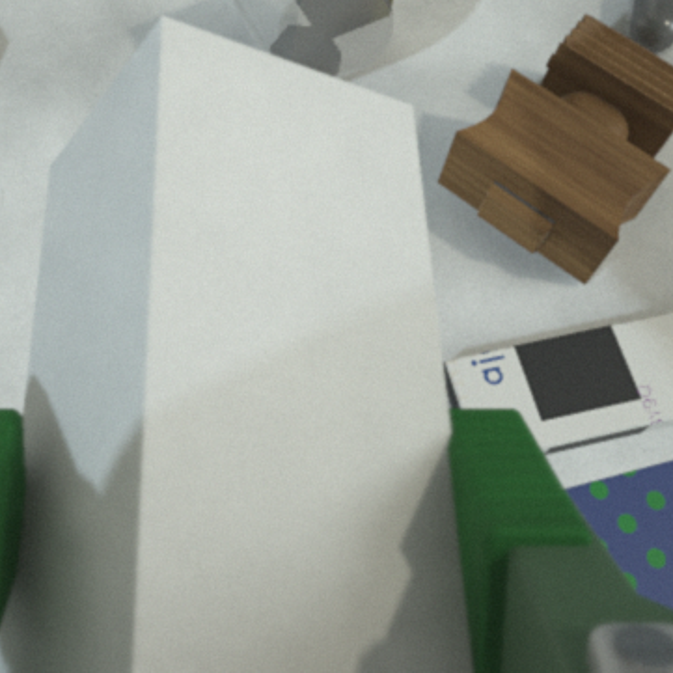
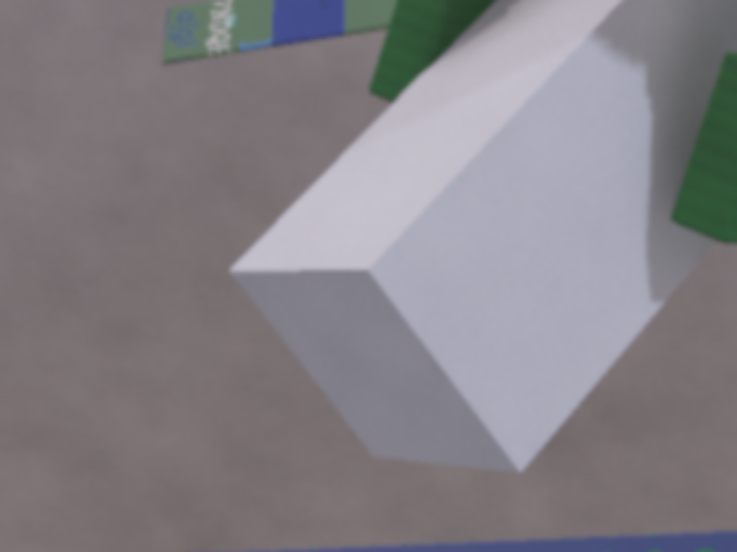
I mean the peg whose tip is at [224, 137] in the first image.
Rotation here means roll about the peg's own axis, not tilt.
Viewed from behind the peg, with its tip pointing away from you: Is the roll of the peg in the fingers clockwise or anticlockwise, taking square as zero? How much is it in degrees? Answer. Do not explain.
Clockwise, 29°
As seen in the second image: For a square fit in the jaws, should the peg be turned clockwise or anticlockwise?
Clockwise
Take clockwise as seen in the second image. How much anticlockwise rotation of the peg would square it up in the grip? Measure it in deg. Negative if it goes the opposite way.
-29
